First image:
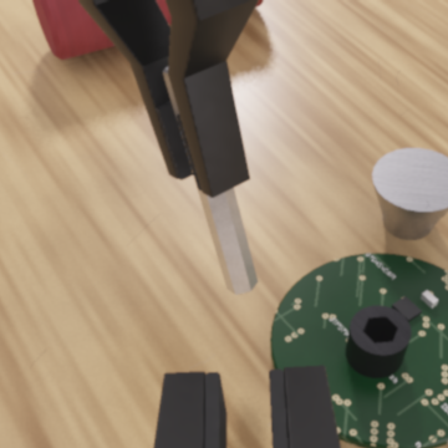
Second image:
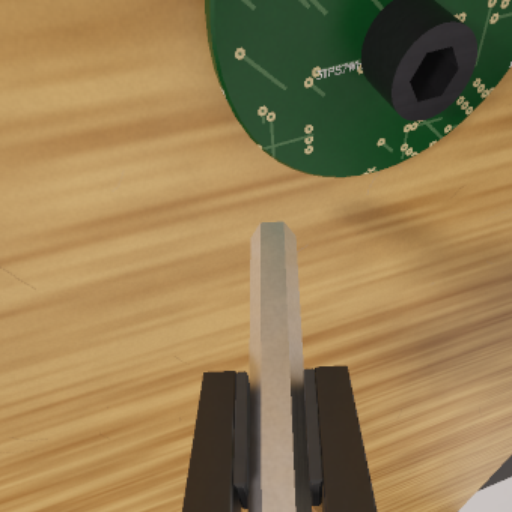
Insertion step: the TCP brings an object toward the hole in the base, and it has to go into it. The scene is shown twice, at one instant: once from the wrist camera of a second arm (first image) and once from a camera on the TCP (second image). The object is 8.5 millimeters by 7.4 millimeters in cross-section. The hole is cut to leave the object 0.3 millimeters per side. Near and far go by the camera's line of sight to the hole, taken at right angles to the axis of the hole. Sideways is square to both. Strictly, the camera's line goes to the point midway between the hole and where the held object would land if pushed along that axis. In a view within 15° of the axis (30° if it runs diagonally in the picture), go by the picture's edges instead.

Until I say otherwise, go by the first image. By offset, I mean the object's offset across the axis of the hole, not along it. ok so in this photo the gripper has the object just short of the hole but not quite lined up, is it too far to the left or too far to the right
too far to the left
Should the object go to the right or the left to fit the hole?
It should go to the right.
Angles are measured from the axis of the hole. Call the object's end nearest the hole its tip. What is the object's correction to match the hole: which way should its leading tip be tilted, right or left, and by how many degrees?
Left, 14 degrees
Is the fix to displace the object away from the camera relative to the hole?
No
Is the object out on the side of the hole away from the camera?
Yes
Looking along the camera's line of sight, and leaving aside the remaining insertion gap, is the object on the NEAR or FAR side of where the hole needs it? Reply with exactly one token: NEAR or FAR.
FAR
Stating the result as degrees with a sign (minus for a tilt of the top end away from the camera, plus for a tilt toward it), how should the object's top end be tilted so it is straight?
+15°
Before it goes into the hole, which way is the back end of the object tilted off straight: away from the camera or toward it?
The back end is tilted 15° away from the camera.
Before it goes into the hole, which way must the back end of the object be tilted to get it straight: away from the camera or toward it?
The back end must be tilted 15° toward the camera.
